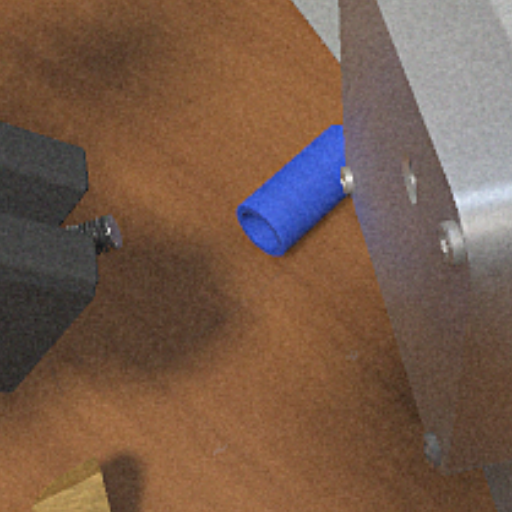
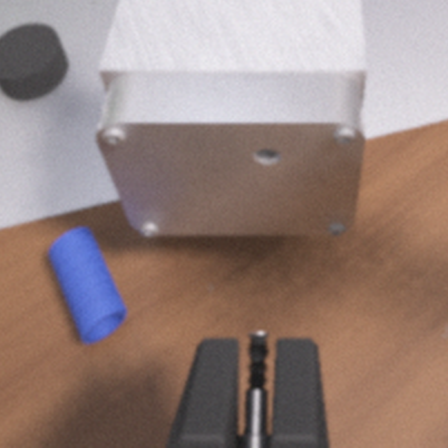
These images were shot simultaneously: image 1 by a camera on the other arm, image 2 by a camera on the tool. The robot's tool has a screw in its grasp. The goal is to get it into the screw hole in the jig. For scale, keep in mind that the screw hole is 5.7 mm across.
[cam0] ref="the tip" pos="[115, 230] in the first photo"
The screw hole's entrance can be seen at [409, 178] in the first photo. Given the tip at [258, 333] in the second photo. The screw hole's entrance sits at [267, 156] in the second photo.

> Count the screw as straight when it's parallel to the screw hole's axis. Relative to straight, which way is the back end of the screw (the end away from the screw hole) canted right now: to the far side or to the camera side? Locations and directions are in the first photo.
Far side
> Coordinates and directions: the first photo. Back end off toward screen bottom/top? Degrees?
Toward screen bottom, 7°
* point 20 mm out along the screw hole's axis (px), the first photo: [266, 207]
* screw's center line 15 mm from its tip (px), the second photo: [255, 426]
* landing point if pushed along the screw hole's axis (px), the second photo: [266, 154]
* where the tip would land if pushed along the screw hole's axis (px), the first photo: [409, 172]
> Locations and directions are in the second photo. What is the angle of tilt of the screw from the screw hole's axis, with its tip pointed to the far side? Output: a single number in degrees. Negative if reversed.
-11
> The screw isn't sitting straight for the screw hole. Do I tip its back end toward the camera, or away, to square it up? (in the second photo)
Toward
